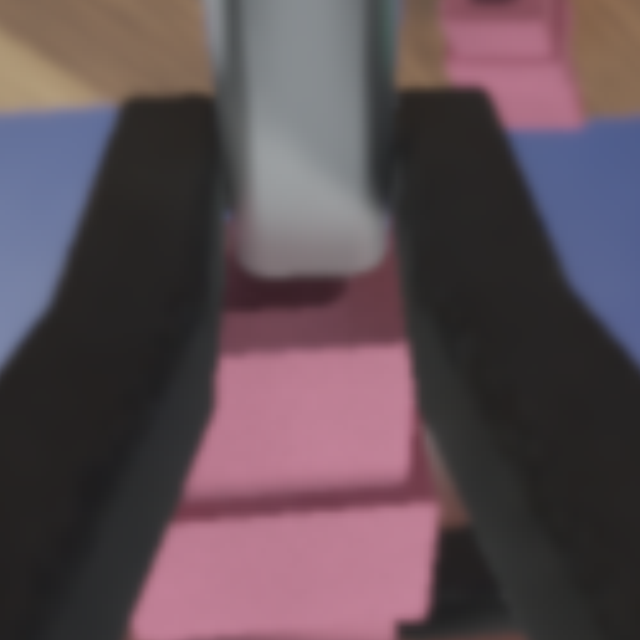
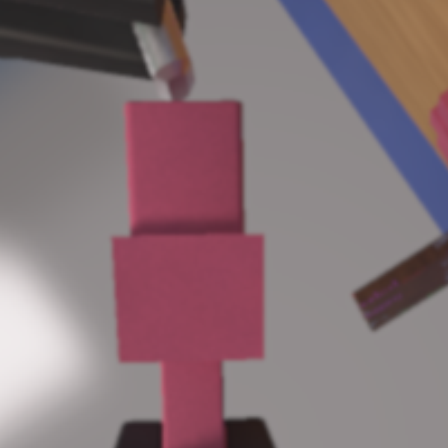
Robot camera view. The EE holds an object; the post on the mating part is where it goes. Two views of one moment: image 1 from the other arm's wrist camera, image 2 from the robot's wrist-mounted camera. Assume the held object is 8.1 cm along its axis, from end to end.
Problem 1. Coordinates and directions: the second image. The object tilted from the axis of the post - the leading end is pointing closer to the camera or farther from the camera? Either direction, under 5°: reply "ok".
ok
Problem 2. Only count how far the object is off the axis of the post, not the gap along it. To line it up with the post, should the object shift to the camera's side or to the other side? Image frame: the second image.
the camera's side
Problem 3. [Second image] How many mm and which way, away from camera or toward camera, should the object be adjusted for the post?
4 mm toward the camera.
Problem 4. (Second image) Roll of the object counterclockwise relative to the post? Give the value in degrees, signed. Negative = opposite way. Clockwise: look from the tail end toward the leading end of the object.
-4
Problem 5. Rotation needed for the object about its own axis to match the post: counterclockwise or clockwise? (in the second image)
counterclockwise
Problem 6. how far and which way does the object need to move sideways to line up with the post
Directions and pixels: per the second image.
1 mm right
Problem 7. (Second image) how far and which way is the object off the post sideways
1 mm left
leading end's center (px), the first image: (271,281)
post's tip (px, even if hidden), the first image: (310,249)
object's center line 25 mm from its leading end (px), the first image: (272,460)
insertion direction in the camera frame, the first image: [0.02, -0.50, -0.87]
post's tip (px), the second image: (178,89)
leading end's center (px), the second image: (184,124)
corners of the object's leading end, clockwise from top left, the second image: (123,100), (243,99), (233,142), (136,143)
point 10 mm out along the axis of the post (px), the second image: (202,151)
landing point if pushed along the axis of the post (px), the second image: (175,99)
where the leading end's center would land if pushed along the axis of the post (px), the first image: (269,261)
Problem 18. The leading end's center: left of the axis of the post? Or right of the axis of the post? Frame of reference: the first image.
left
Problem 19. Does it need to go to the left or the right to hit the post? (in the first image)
right
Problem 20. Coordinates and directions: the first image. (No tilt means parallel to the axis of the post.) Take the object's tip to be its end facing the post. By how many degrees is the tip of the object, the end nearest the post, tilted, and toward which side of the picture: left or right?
2° to the right
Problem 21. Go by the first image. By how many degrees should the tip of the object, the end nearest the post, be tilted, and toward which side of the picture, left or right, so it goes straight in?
2° to the left
